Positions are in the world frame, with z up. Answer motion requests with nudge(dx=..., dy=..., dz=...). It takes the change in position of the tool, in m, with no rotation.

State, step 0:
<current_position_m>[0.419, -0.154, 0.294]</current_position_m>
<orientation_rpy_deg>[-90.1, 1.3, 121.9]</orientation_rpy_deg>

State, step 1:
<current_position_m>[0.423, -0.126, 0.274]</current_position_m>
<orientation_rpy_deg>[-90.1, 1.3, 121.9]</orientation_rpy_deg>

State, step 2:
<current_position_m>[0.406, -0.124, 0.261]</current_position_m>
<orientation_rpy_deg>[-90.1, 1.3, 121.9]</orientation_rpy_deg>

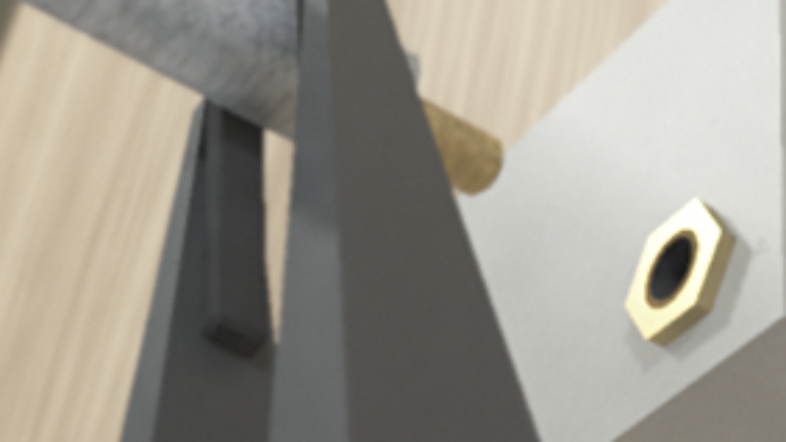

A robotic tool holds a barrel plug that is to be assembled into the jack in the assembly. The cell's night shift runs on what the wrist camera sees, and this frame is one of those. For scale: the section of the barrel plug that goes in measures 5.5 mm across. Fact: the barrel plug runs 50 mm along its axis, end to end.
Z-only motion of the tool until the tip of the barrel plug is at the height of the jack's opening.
nudge(dx=0.000, dy=0.000, dz=-0.019)
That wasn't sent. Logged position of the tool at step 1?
[0.423, -0.126, 0.274]
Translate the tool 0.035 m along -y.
nudge(dx=0.000, dy=-0.035, dz=0.000)
